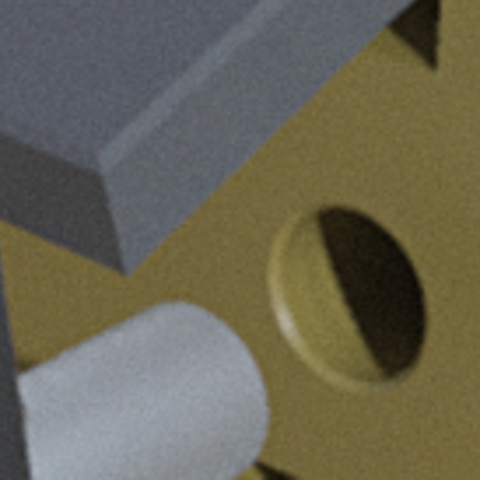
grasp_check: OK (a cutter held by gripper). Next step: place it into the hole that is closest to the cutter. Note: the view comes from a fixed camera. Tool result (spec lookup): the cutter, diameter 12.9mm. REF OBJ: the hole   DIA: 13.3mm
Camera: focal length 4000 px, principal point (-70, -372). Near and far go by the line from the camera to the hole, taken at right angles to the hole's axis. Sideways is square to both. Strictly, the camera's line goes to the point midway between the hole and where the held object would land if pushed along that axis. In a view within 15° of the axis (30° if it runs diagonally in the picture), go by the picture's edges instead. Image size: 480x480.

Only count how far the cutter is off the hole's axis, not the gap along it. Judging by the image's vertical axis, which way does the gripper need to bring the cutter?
Up

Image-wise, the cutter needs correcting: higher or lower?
Higher

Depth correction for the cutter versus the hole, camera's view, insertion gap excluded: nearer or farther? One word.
nearer

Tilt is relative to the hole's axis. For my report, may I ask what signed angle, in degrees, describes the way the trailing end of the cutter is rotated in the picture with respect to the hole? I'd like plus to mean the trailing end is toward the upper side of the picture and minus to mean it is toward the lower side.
-2°

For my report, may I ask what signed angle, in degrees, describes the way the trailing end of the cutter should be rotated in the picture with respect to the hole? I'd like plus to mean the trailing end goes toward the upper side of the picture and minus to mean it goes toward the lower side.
+2°
